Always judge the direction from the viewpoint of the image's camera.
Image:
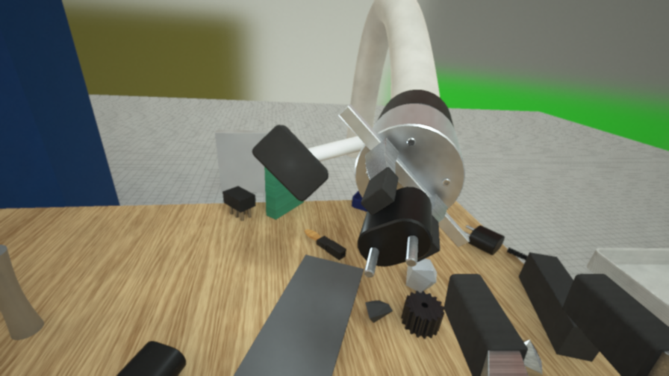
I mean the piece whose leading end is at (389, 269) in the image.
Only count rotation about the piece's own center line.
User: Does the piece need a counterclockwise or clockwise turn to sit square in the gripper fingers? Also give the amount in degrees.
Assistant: 13.6 degrees counterclockwise
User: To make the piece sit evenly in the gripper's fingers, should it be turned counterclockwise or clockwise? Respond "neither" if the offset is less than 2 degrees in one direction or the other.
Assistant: counterclockwise
